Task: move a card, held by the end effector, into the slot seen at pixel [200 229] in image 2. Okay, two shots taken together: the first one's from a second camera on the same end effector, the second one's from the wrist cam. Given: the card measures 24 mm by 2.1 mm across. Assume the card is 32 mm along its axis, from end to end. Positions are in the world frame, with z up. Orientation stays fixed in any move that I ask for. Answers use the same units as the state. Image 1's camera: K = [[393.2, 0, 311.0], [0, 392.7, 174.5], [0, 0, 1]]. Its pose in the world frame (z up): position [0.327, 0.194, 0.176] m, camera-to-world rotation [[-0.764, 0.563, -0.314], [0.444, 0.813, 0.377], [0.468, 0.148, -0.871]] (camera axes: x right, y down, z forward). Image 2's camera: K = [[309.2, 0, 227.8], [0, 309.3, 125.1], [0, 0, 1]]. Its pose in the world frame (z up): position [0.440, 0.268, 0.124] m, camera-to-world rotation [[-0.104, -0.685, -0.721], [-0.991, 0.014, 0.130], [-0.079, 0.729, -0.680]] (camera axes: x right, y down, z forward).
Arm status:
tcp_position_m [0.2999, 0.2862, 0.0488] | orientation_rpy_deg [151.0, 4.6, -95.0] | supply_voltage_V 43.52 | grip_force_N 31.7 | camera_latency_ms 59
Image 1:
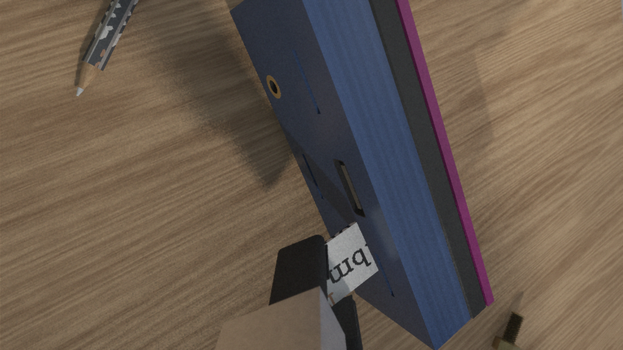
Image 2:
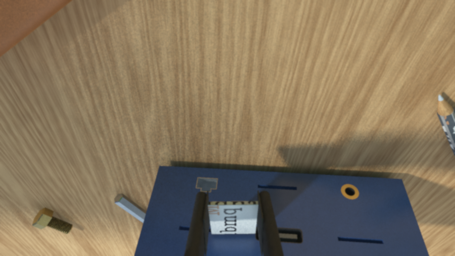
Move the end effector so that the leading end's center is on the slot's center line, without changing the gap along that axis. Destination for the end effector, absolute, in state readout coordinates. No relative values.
[0.3016, 0.3053, 0.0470]
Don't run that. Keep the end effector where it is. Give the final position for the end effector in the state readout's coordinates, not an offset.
[0.2999, 0.2862, 0.0488]
